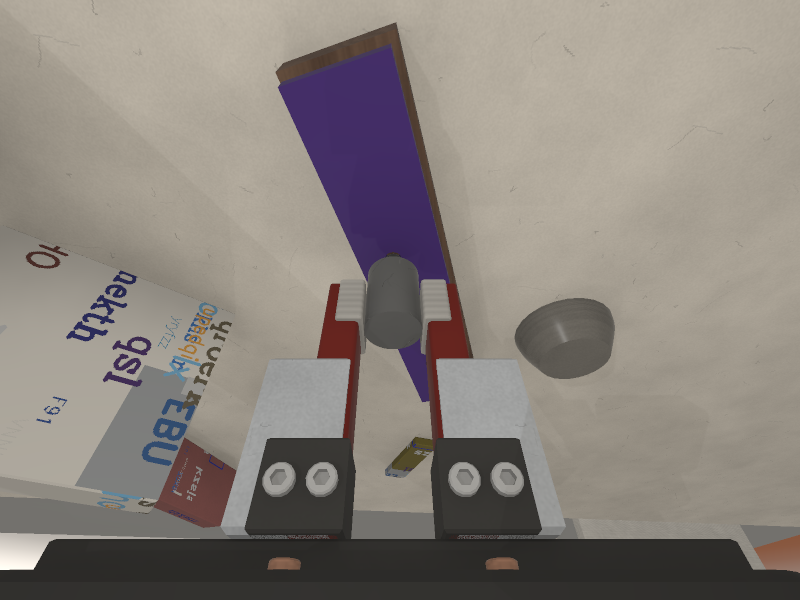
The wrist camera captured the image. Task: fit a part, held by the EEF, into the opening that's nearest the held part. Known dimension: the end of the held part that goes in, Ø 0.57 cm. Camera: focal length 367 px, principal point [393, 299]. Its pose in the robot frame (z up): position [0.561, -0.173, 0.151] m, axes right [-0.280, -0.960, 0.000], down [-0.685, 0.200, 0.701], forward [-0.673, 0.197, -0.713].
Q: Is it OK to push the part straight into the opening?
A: Yes. It's lined up and straight, so push it straight in.
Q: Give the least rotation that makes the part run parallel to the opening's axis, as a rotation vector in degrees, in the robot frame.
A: [0, 0, 0]
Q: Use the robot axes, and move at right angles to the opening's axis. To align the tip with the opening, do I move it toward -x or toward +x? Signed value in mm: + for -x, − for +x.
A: 0.0
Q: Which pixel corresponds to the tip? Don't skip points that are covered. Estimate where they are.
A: [393, 259]
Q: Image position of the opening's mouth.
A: [393, 258]
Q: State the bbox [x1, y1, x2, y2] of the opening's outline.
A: [384, 252, 401, 265]
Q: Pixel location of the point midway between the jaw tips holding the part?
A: [393, 298]
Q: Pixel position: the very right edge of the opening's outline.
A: [401, 258]
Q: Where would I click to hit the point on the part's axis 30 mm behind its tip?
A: [393, 323]
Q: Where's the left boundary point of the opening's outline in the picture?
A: [384, 258]
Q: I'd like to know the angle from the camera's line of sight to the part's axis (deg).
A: 38 deg
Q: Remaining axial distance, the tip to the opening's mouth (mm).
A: 0.5 mm
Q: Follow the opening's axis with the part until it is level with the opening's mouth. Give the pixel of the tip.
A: [393, 258]
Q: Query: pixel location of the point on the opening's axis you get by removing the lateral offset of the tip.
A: [393, 259]
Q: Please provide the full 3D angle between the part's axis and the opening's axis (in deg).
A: 0 deg
